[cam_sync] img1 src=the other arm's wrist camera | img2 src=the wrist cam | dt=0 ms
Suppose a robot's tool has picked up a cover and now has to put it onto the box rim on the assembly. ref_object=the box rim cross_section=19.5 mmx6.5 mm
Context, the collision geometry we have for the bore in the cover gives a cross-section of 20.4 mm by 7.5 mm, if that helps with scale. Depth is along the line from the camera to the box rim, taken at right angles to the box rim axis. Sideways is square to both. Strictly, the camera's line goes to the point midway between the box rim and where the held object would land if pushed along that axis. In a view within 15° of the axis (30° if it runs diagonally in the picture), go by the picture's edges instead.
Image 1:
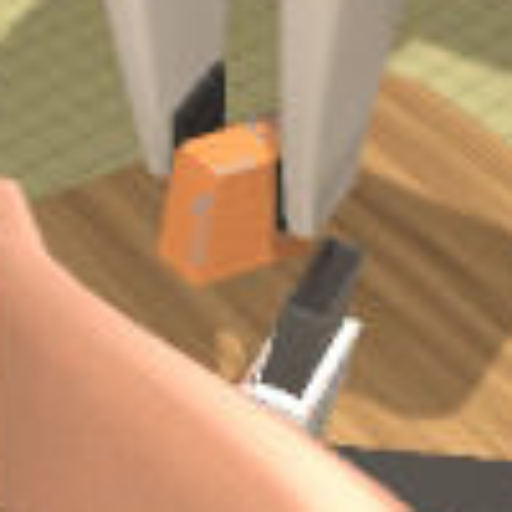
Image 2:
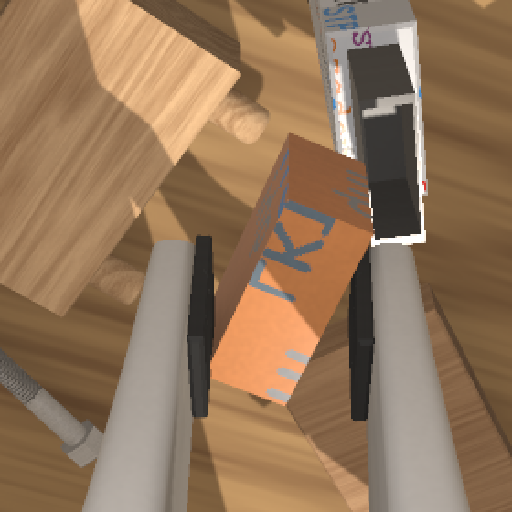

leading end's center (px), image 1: (235, 252)
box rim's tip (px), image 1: (325, 278)
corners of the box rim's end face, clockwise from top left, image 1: (326, 234), (367, 249), (323, 324), (281, 307)
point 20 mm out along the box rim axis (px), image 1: (356, 175)
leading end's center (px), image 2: (287, 228)
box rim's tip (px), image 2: (393, 173)
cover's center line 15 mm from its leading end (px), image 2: (286, 285)
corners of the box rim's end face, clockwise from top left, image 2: (358, 100), (415, 93), (425, 242), (372, 248)
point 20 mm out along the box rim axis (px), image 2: (414, 258)
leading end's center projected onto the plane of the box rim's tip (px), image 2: (287, 220)
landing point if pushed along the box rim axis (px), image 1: (233, 262)

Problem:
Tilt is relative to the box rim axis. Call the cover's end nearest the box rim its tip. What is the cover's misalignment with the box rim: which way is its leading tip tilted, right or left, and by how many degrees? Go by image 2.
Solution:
Right, 2 degrees

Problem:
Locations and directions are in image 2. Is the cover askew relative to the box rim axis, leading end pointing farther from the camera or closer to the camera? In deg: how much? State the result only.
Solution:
farther, 5 degrees

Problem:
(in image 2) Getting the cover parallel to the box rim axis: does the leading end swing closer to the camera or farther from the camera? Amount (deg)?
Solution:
closer, 5 degrees

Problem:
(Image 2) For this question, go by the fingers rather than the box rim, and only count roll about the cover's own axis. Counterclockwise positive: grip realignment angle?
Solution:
+23°

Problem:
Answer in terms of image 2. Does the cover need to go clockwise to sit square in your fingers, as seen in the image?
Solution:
No

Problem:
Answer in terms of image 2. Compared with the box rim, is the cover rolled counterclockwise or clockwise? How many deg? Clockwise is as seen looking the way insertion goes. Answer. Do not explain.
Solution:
clockwise, 30 degrees

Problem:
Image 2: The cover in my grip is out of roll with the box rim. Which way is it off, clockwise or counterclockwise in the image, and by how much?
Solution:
Clockwise, by 30°.

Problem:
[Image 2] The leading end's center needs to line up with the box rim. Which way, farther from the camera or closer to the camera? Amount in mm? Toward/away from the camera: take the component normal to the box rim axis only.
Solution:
closer, 3.7 mm

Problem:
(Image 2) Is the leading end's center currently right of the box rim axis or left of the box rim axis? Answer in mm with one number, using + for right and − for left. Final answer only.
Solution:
-13.3
